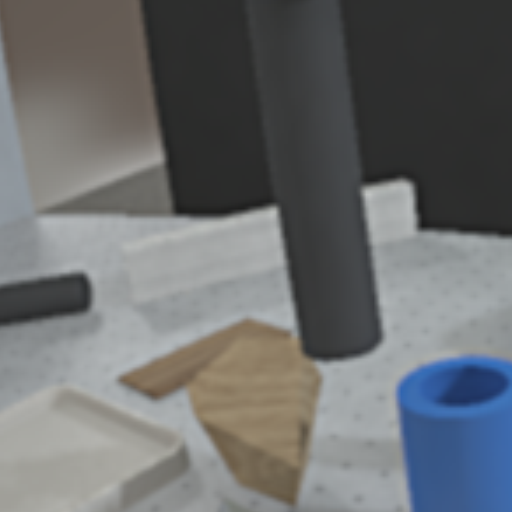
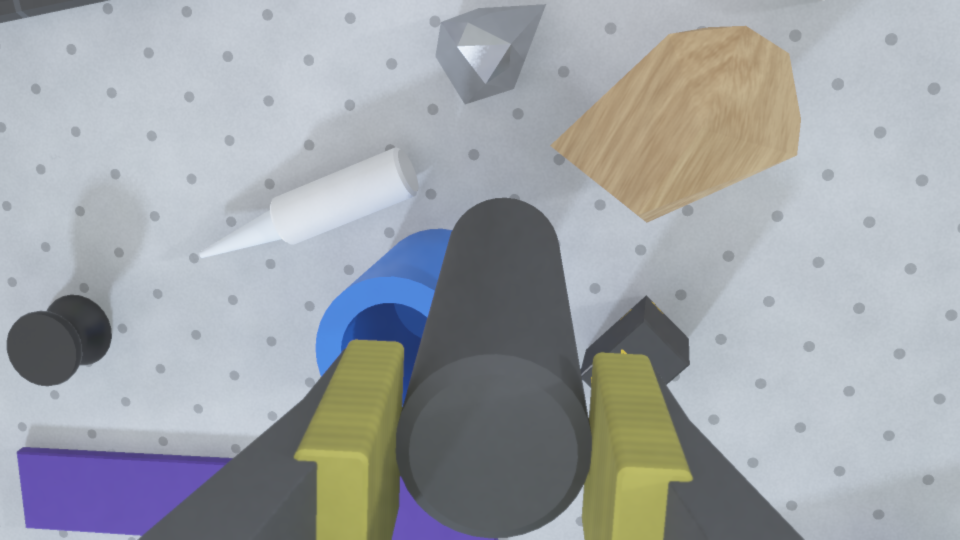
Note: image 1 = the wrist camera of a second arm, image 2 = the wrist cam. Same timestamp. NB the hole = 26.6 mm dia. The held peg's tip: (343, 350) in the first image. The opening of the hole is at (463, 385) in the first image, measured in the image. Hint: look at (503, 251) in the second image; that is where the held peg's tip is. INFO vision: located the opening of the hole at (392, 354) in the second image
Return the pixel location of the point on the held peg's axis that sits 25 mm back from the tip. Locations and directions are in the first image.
(330, 271)
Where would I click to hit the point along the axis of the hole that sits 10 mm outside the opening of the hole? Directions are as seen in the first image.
(461, 353)
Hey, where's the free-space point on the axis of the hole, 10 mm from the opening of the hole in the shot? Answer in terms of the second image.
(382, 367)
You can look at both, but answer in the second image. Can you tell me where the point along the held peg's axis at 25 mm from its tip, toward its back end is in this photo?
(502, 277)
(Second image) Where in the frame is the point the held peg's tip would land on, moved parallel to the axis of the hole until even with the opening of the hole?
(507, 245)
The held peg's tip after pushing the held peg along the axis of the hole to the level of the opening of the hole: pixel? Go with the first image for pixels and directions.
(346, 368)
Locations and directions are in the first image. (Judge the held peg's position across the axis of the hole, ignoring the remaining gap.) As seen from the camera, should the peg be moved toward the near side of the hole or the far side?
near
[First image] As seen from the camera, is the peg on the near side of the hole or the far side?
far
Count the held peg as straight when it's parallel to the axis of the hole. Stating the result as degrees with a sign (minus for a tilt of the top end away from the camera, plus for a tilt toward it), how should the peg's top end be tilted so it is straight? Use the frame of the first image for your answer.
+8°
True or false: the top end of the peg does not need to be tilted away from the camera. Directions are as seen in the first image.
True
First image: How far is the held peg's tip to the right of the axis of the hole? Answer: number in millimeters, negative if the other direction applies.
-34.2
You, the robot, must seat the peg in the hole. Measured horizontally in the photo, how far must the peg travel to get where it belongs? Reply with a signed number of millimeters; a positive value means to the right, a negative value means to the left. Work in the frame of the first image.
+34.2 mm
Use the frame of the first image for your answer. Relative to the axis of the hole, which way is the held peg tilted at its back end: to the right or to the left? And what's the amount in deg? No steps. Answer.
2° left
